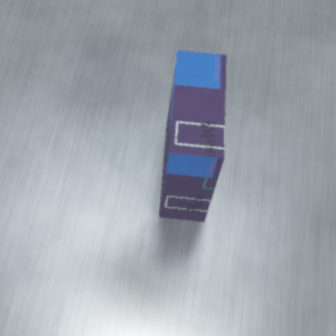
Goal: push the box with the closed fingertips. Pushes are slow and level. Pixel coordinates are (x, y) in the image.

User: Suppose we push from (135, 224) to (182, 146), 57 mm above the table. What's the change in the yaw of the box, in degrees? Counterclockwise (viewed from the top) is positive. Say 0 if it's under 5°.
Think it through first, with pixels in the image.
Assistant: In the image, it goes mostly up.
The center of mass is at (191, 139). Projected to the push's height, it's at (193, 127).
The push's line passes through the center of mass.
Pushing up, through the center of mass, slides it with almost no turn.
Answer: 0
